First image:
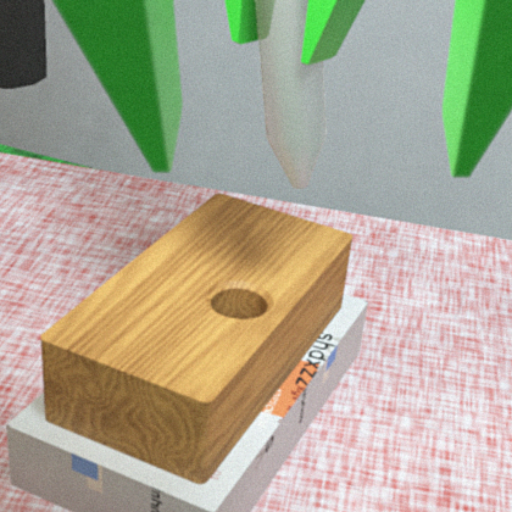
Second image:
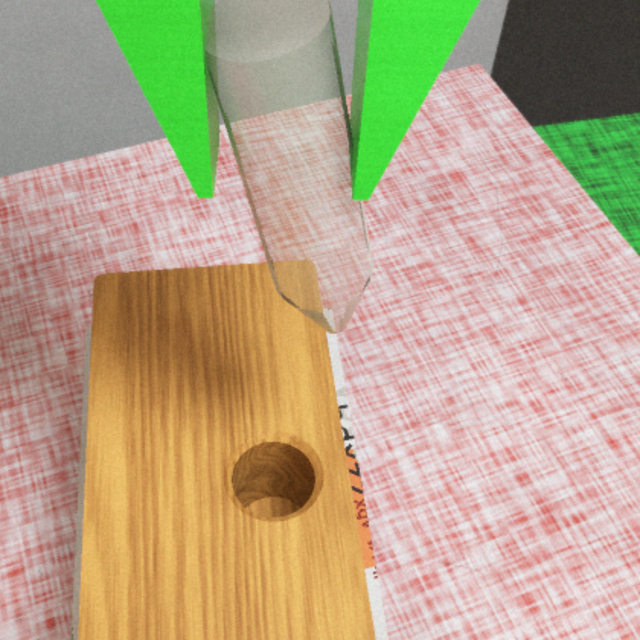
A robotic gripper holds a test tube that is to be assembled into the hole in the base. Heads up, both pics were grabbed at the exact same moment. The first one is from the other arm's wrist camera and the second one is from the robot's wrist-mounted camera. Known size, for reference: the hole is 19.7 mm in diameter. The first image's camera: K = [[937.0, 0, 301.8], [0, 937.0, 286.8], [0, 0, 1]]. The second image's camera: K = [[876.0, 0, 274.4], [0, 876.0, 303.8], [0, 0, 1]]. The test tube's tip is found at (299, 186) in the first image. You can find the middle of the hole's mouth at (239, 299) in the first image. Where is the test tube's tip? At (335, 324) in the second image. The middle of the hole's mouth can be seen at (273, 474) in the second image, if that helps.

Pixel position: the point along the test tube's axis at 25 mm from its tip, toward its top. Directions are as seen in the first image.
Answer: (294, 111)

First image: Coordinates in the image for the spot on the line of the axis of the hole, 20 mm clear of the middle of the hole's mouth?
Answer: (243, 250)

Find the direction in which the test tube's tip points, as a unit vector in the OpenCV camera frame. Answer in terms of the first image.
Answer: [0.06, 0.89, 0.45]

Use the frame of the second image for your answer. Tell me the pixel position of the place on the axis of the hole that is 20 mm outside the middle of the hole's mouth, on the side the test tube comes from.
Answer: (273, 431)

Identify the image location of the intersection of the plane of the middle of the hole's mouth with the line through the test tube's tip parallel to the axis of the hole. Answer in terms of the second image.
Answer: (324, 433)

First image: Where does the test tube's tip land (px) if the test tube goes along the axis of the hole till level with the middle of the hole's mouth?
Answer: (286, 297)

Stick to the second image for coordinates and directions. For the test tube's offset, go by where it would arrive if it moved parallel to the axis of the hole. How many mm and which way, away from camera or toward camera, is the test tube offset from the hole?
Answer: 11.9 mm away from the camera.

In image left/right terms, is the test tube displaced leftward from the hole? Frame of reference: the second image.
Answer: No

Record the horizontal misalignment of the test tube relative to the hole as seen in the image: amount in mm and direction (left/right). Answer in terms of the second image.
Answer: 11.6 mm right

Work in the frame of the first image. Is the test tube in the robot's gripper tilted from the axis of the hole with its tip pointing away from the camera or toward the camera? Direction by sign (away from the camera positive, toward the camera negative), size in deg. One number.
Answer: -6.0

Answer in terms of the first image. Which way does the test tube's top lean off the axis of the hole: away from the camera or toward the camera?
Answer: away
